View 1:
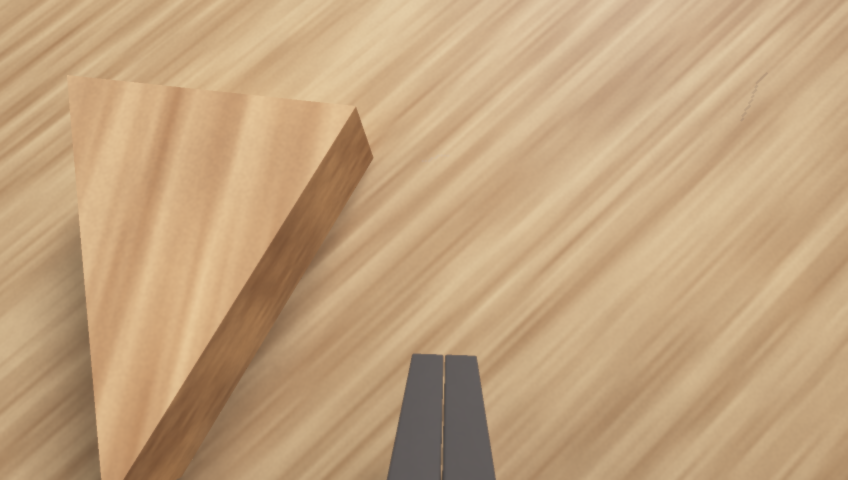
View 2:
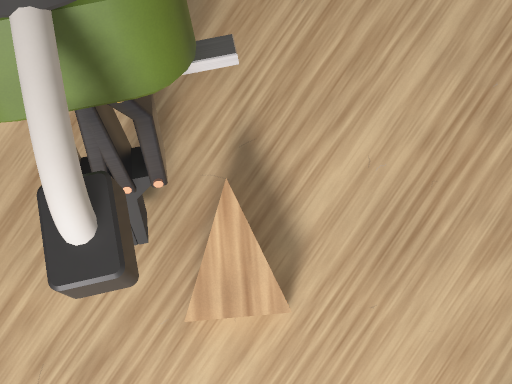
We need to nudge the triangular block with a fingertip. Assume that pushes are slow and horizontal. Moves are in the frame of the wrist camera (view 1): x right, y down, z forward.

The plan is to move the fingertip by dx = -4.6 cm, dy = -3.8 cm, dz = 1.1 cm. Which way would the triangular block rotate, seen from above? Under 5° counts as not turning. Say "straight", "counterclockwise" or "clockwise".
counterclockwise

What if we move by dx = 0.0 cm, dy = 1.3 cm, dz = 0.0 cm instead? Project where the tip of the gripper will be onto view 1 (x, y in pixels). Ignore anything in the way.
[443, 478]

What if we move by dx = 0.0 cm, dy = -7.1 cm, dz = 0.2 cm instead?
[442, 4]
